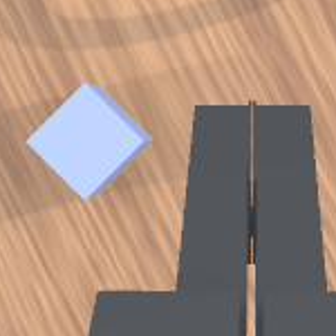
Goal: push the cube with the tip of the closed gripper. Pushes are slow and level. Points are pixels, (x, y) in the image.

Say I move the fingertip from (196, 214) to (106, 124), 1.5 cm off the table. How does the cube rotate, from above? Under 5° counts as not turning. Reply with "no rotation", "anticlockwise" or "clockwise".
anticlockwise
